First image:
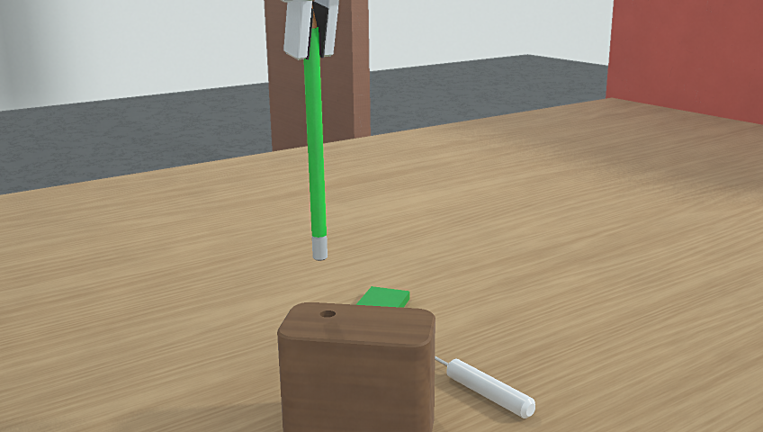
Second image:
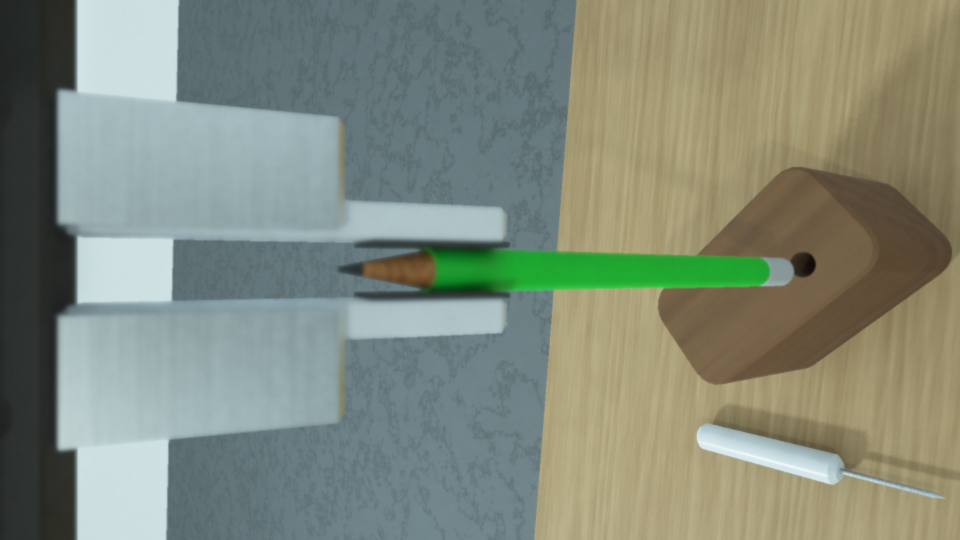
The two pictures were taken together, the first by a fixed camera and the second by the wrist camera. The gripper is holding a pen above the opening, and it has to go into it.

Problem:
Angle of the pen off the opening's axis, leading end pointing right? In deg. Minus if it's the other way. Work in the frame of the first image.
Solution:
0.3

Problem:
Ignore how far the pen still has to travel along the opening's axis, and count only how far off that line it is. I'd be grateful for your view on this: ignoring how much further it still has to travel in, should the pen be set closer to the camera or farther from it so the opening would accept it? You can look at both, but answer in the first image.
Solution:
closer

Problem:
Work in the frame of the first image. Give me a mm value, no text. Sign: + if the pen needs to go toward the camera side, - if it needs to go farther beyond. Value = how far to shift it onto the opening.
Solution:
7
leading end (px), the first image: (320, 258)
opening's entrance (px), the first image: (327, 313)
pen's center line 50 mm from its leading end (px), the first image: (315, 158)
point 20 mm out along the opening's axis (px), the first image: (326, 275)
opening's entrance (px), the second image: (802, 264)
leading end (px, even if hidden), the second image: (782, 271)
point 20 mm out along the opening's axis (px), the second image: (766, 264)
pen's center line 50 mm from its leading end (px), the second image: (661, 271)
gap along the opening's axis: 26 mm
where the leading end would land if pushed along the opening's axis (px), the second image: (828, 271)
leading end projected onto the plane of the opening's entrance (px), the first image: (322, 307)

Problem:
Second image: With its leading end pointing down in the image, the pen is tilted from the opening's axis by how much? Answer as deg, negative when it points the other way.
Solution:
0.3
